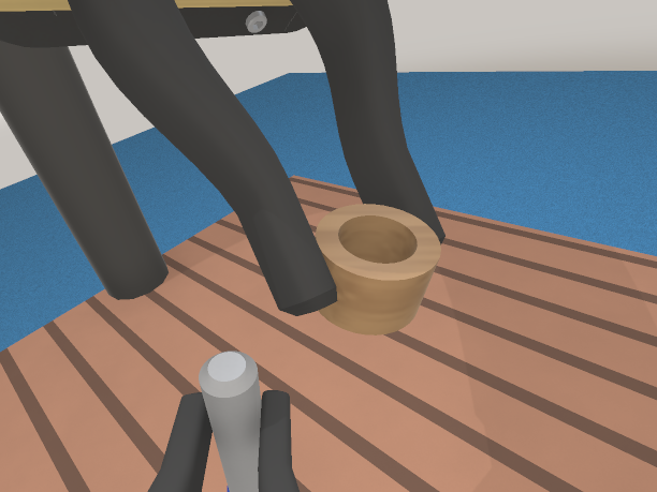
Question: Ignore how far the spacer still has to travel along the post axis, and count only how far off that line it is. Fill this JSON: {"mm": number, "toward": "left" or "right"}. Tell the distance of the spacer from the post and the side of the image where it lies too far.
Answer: {"mm": 24.5, "toward": "right"}
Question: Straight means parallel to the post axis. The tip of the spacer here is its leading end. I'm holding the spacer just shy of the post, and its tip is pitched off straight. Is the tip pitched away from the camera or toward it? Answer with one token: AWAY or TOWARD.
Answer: AWAY
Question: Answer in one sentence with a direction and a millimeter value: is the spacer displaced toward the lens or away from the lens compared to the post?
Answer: It is displaced 4.2 mm away from the lens.
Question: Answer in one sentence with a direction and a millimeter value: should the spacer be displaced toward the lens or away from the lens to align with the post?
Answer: It should be displaced 4.2 mm toward the lens.
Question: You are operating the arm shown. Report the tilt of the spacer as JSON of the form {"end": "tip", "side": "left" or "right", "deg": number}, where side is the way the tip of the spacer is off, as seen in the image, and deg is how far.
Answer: {"end": "tip", "side": "left", "deg": 3}
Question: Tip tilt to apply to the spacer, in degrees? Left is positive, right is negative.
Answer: -3°
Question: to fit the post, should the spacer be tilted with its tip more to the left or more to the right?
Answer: right
